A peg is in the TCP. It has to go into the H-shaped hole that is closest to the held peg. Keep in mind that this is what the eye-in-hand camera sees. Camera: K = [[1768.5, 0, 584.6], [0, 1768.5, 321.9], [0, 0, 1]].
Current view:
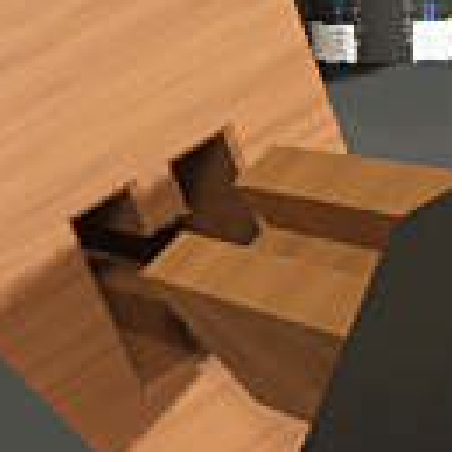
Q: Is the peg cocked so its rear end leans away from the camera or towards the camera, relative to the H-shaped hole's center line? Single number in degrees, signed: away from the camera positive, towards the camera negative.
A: -9.7

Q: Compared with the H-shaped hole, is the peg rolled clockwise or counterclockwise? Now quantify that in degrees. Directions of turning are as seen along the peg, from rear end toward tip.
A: Counterclockwise, 15.9 degrees

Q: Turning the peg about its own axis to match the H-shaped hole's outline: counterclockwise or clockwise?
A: Clockwise

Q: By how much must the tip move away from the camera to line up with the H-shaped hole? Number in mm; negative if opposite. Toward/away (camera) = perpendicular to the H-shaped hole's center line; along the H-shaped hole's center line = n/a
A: -0.4

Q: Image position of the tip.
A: (264, 274)

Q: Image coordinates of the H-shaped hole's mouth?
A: (187, 260)

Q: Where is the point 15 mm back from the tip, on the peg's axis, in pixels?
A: (346, 297)

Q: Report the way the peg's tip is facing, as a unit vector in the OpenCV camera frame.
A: [-0.60, -0.15, 0.79]

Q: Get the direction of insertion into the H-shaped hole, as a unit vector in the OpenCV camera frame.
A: [-0.72, -0.16, 0.68]

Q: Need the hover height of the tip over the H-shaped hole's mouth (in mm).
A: 11.4 mm

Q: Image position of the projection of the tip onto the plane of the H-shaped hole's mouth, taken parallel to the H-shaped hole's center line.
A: (192, 257)

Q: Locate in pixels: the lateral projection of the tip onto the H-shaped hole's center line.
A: (259, 277)
